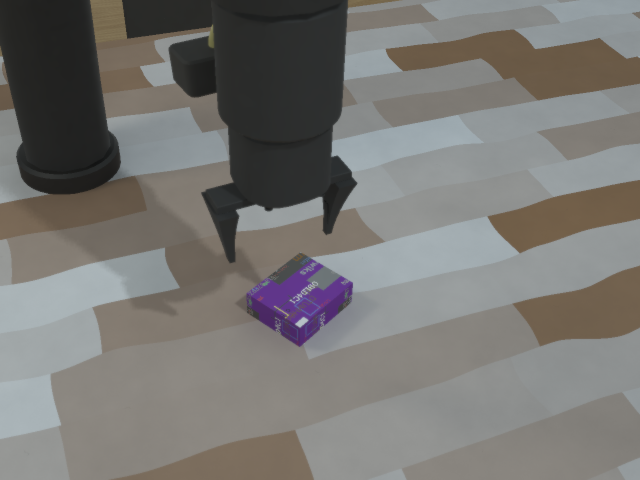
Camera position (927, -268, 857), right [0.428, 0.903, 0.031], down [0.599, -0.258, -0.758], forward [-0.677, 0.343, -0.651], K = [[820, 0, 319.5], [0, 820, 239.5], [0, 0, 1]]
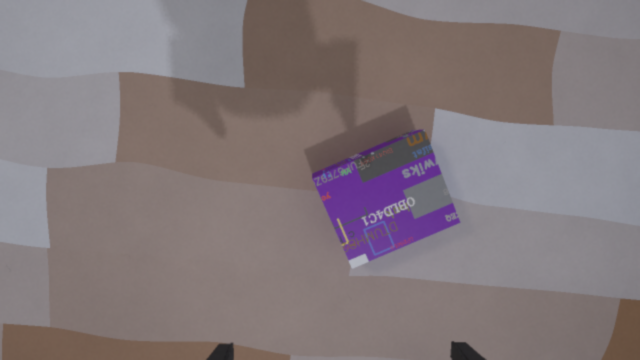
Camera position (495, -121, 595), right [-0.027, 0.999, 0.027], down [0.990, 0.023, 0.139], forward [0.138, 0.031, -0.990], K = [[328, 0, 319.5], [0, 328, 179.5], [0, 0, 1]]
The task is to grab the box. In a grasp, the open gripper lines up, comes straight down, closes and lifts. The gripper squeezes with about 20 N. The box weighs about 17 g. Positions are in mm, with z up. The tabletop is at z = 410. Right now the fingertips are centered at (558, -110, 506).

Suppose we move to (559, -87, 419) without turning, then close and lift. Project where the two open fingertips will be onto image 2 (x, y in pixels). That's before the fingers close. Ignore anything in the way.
(312, 250) and (426, 250)

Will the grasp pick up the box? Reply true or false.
false

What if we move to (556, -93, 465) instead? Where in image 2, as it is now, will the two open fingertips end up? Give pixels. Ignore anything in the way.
(296, 281) and (448, 281)

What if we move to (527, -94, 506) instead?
(288, 251) and (512, 251)

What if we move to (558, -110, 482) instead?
(249, 306) and (422, 306)
